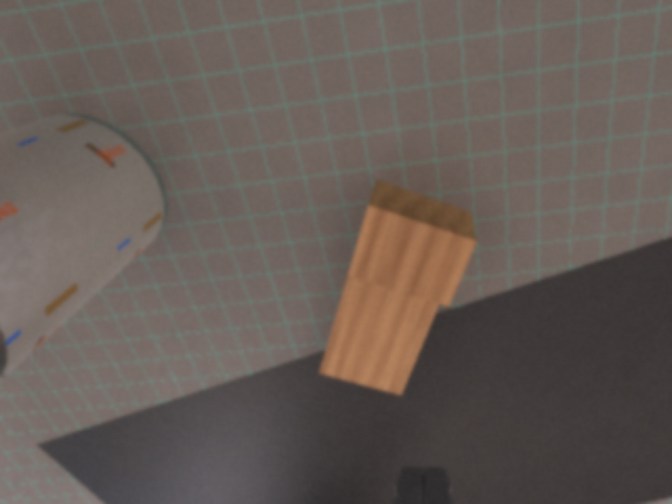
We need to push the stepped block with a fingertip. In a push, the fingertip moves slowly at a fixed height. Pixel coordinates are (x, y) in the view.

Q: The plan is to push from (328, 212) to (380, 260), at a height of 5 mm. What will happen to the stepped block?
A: It slides along with almost no turn.
